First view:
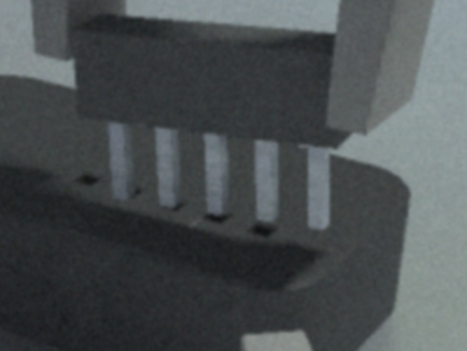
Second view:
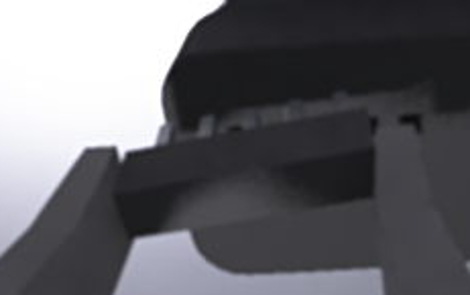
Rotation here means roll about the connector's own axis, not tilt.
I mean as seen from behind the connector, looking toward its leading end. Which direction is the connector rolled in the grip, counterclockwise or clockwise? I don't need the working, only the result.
counterclockwise
